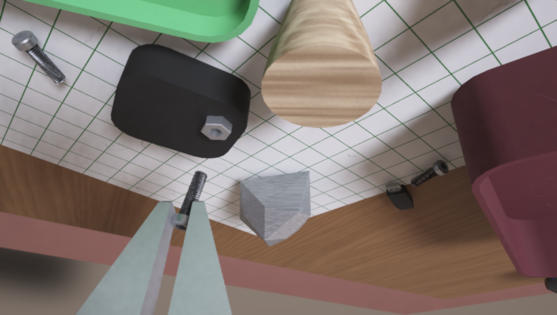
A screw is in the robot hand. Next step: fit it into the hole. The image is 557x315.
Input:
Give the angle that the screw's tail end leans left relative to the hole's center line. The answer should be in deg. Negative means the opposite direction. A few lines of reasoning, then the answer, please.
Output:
Tip at (201, 174)
20 mm back along its center line: (182, 222)
If it were straight, that would be at (191, 224)
The difference has a component of 8.7 px left
At about 2.98 px/mm, that's 8.7 / 2.98 = 2.9 mm
Its tail end leans asin(2.9 / 20) = 8° that way, so its tip points right
Answer: 8

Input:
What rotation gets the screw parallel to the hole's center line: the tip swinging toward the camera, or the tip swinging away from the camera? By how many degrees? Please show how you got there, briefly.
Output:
If it were straight, the screw would be seen about 62° from end-on
It's seen about 63° from end-on
Its tail end leans 63 - 62 = 1° away from the camera, so its tip points toward the camera
Answer: Away, 1°

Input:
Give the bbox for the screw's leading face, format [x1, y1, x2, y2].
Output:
[195, 170, 207, 177]

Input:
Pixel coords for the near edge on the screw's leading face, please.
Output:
(201, 171)

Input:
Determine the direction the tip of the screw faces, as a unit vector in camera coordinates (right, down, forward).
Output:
[0.20, -0.81, 0.55]

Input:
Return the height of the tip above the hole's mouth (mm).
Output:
19.3 mm

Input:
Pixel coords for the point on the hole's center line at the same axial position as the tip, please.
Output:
(207, 174)

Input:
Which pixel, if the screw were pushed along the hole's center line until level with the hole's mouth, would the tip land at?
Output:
(209, 132)
